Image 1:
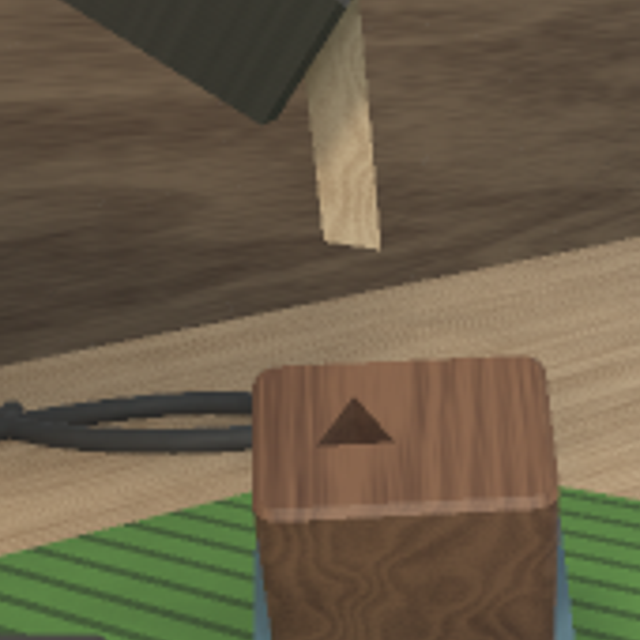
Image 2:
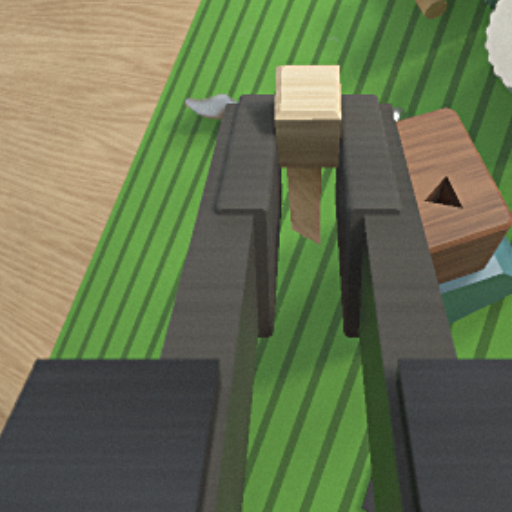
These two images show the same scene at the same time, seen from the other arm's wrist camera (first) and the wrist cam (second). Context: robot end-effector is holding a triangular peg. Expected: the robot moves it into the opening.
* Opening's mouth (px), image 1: [355, 428]
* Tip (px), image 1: [357, 234]
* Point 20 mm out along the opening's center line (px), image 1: [345, 307]
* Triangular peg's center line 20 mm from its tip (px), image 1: [345, 110]
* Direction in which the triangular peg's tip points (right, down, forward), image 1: [0.00, 0.63, 0.77]
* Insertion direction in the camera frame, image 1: [-0.02, 0.62, 0.78]
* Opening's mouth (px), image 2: [444, 194]
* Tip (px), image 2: [310, 229]
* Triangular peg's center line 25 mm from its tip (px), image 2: [309, 184]
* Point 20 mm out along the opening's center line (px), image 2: [459, 155]
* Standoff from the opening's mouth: 1.2 mm
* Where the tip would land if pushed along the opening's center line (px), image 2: [310, 231]
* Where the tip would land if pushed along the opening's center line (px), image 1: [357, 241]
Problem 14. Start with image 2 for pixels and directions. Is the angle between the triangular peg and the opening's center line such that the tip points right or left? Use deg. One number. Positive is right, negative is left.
0
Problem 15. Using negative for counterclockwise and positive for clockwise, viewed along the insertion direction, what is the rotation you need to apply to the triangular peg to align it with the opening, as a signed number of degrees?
-18°
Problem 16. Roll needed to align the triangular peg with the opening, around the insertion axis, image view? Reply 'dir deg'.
ccw 18
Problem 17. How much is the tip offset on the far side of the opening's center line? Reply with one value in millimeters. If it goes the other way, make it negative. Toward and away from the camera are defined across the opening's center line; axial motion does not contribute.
-17.7
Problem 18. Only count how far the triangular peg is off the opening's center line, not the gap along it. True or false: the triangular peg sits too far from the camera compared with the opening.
False
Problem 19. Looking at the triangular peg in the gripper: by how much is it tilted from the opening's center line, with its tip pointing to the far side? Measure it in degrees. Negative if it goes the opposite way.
+1
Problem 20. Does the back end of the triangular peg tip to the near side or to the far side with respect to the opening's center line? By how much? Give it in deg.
1 degree to the near side
